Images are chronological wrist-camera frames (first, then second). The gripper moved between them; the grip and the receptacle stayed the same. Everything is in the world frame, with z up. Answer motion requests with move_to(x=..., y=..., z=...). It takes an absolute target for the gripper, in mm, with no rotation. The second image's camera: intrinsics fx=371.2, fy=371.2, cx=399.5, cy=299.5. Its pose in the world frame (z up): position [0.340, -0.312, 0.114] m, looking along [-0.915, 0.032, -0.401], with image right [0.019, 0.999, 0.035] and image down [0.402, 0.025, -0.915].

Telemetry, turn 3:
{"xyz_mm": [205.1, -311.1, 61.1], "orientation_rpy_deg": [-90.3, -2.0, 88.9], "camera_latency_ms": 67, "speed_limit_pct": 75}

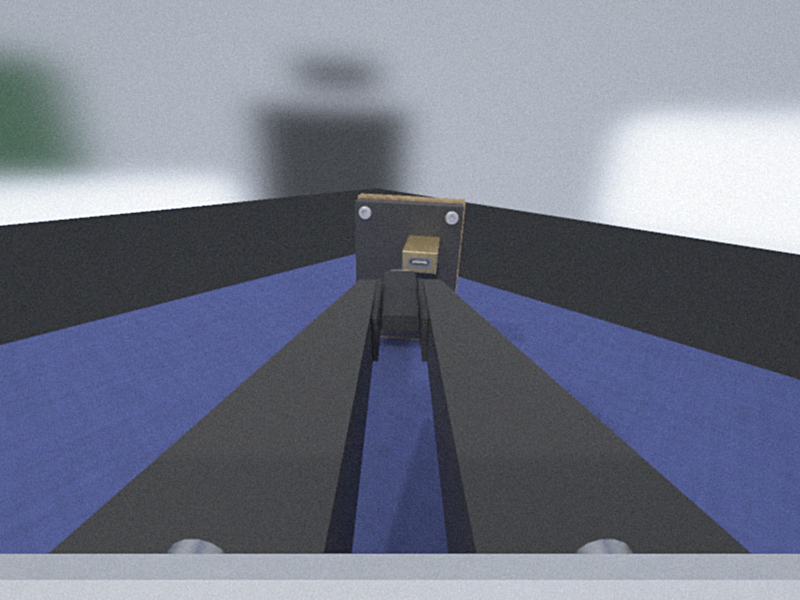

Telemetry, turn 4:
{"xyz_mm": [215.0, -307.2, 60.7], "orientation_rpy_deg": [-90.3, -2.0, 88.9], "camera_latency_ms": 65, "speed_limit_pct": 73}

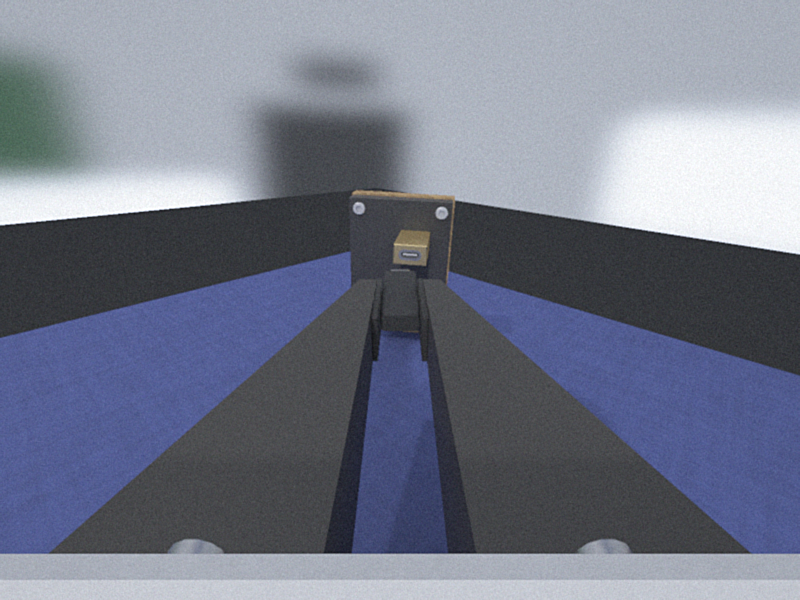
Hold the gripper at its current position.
move_to(x=215.0, y=-307.2, z=60.7)

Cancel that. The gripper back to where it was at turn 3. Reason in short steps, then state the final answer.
Now at [215.0, -307.2, 60.7]
Move by [-9.9, -3.9, 0.4]
x: 215.0 - 9.9 = 205.1
y: -307.2 - 3.9 = -311.1
z: 60.7 + 0.4 = 61.1
Answer: move_to(x=205.1, y=-311.1, z=61.1)

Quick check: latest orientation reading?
[-90.3, -2.0, 88.9]
